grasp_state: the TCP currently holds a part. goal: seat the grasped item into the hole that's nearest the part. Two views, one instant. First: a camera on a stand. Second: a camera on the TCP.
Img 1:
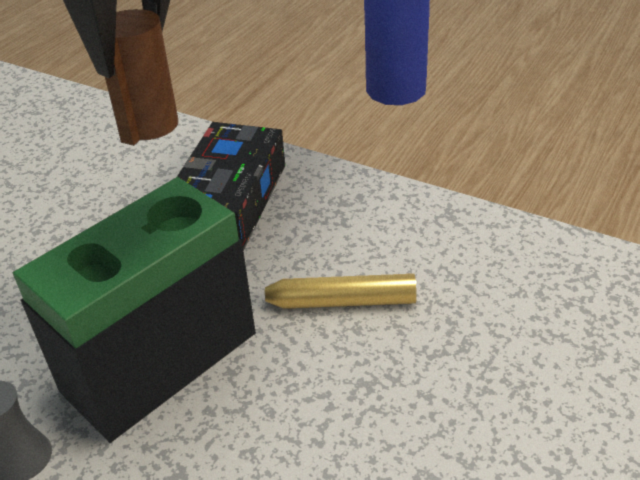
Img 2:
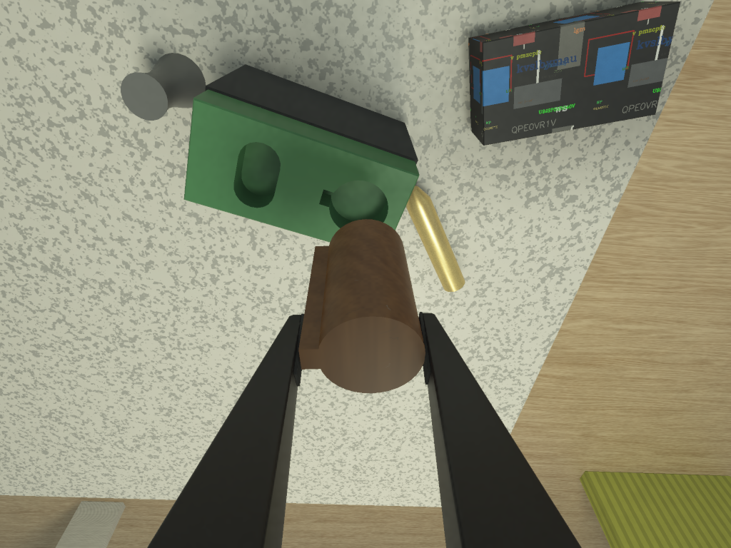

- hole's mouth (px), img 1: [174, 213]
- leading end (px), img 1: [149, 124]
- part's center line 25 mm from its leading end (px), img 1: [141, 88]
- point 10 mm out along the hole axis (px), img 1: [171, 201]
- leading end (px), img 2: [366, 253]
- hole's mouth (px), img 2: [358, 208]
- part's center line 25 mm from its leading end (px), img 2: [367, 284]
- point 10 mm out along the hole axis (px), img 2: [358, 215]
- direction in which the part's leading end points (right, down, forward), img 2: [-0.02, -0.56, 0.83]
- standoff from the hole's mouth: 64.9 mm
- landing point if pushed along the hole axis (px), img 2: [365, 196]
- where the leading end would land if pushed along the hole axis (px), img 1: [168, 206]
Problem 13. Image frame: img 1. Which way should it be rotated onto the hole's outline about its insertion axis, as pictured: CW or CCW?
CW
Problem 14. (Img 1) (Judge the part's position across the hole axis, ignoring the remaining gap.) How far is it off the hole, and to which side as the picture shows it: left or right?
3.2 mm to the left
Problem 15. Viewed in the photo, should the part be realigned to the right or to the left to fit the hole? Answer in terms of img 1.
Right
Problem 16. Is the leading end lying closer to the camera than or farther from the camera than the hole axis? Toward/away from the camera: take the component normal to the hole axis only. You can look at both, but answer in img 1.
farther
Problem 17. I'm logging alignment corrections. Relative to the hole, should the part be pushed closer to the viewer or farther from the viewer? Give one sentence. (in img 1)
It should be pushed closer to the viewer.
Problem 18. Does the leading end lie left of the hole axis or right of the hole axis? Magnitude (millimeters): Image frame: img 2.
3.9 mm right
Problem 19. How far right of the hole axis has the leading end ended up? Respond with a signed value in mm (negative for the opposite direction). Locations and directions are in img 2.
+3.9
